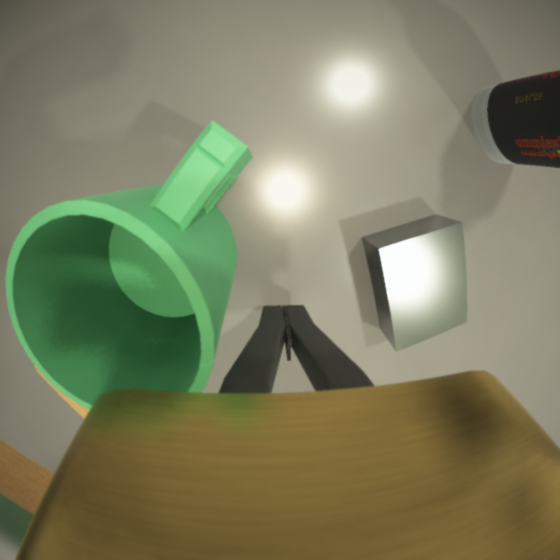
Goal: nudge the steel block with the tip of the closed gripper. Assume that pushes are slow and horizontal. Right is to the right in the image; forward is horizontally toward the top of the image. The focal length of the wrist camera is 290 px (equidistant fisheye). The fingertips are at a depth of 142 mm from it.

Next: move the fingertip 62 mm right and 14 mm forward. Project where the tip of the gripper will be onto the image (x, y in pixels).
[403, 284]

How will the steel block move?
It slides along with almost no turn.
